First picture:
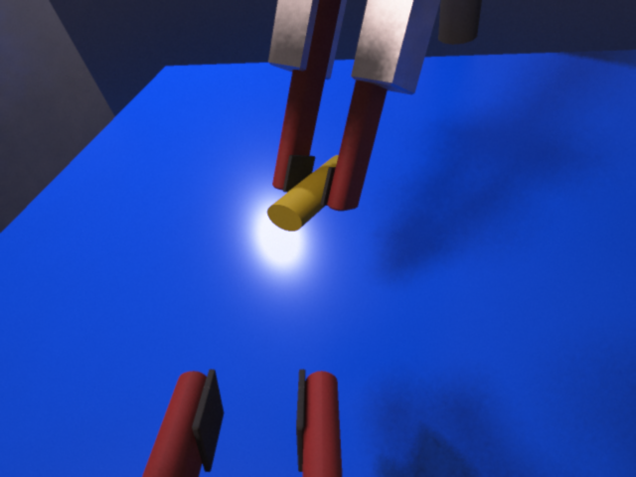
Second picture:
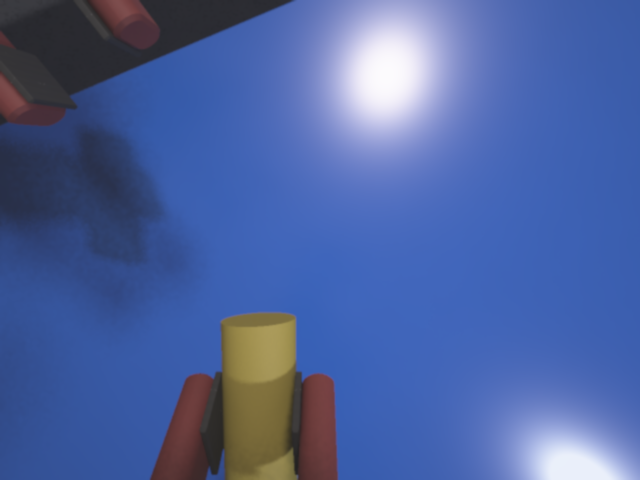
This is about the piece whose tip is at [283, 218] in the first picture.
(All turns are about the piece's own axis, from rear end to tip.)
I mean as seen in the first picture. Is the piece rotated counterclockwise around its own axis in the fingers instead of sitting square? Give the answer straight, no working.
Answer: Yes
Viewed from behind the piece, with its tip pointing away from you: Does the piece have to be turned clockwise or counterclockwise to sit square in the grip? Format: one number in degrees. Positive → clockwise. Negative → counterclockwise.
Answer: -15
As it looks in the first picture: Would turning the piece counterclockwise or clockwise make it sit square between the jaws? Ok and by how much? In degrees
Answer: 15° clockwise
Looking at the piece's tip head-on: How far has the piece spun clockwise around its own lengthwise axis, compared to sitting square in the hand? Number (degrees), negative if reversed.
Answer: -15
